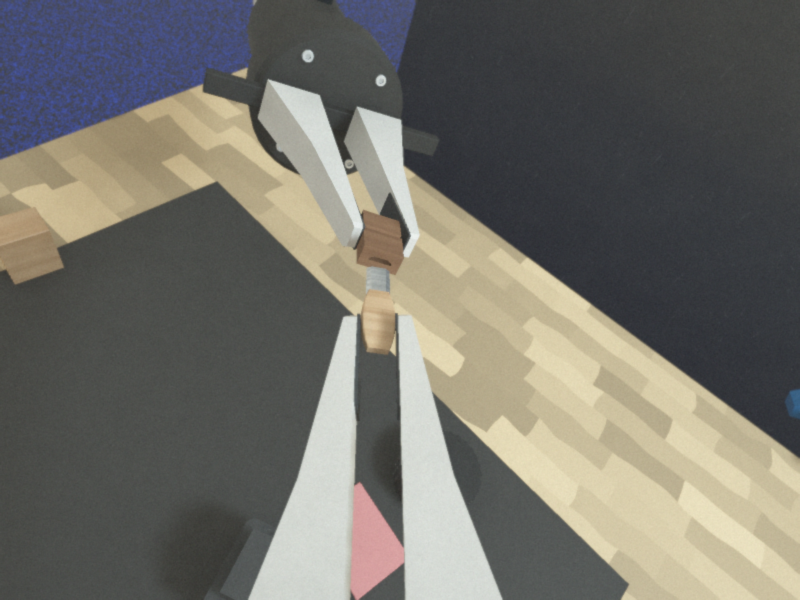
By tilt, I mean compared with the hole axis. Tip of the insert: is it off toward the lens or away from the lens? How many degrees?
Toward the lens, 7°
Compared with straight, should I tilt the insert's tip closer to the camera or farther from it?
Farther from the camera.
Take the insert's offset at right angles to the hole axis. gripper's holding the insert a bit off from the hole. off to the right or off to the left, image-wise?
to the left
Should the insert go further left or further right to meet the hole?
right
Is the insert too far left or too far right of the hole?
left
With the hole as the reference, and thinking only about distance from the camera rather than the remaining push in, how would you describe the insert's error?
Closer to the camera than the target
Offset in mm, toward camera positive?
5 mm
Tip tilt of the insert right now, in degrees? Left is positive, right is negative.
-3°
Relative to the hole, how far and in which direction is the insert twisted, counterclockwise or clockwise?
It's twisted 9° counterclockwise.
